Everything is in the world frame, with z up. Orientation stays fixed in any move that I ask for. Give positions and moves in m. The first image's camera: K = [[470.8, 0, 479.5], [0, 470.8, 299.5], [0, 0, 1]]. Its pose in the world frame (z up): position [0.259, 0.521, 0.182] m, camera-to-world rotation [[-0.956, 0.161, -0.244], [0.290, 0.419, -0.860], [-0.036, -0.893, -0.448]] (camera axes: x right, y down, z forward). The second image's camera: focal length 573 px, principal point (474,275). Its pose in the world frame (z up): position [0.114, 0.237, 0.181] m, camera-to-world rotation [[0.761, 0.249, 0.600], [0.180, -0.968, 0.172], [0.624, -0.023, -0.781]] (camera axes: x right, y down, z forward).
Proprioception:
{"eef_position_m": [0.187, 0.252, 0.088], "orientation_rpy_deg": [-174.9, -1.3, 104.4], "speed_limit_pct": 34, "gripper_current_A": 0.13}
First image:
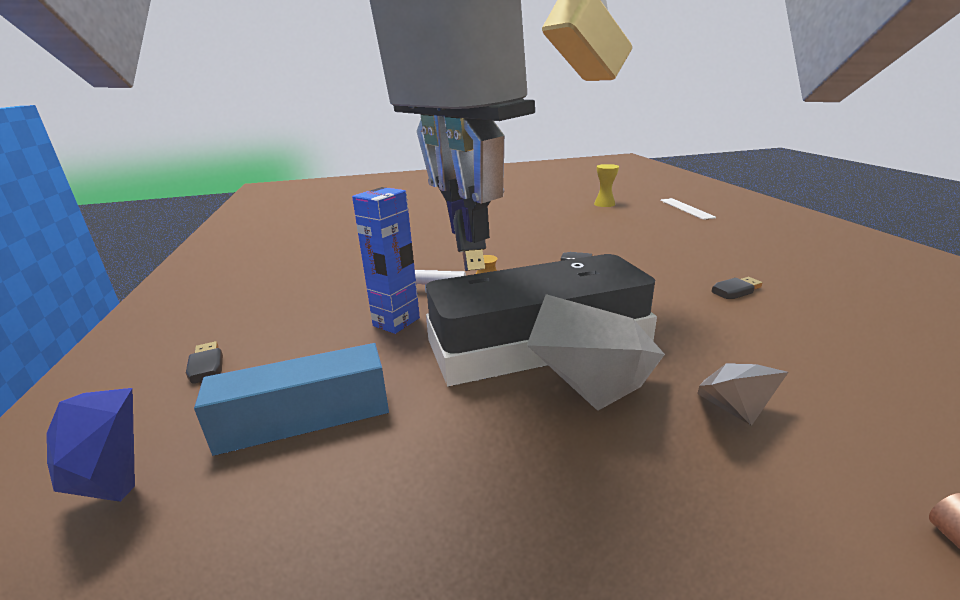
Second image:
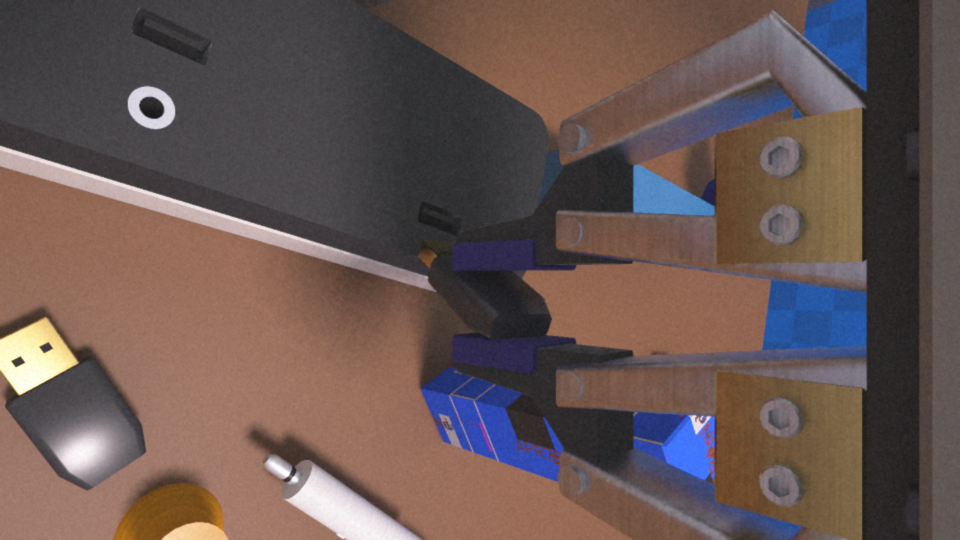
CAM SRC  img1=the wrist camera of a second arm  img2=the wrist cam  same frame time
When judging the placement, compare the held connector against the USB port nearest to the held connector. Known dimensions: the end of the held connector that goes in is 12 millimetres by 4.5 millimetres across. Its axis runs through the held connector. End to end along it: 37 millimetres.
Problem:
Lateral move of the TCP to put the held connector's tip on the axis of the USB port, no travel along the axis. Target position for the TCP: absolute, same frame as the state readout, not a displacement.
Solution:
[0.187, 0.260, 0.088]

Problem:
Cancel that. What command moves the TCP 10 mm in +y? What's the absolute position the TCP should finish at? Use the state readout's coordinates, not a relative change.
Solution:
[0.187, 0.262, 0.088]
